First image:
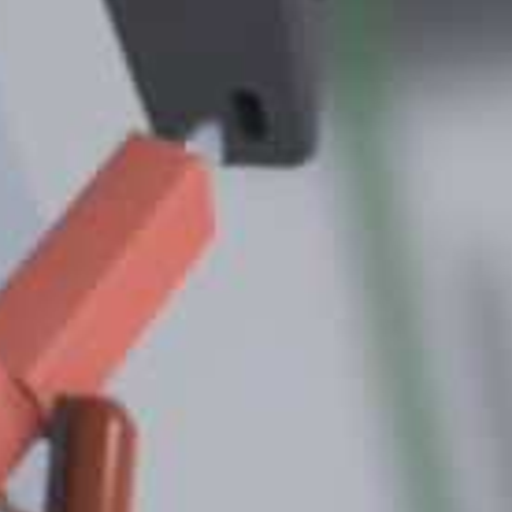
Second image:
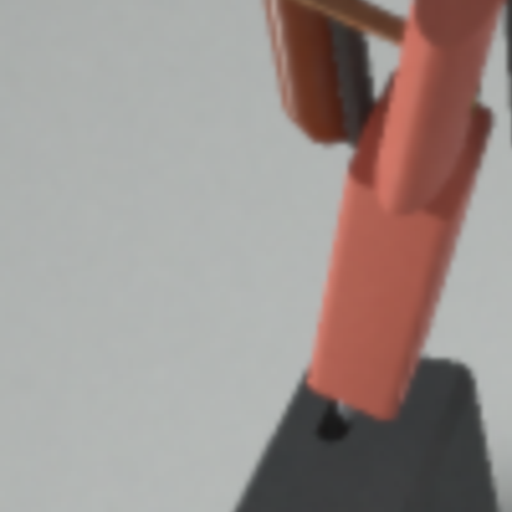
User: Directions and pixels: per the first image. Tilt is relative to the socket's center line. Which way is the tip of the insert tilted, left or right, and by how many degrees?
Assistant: Right, 25 degrees
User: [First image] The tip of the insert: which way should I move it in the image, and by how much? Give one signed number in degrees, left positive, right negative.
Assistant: 25°
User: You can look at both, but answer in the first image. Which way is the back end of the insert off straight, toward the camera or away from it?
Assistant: Toward the camera, by 5°.
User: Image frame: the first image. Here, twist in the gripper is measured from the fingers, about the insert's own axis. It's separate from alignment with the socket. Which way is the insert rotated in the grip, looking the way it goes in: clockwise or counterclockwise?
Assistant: clockwise
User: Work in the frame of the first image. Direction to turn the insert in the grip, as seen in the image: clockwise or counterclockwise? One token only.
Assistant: counterclockwise
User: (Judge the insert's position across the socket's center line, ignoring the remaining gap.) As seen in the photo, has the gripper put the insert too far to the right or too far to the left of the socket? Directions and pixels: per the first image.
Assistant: It has put it too far to the left.
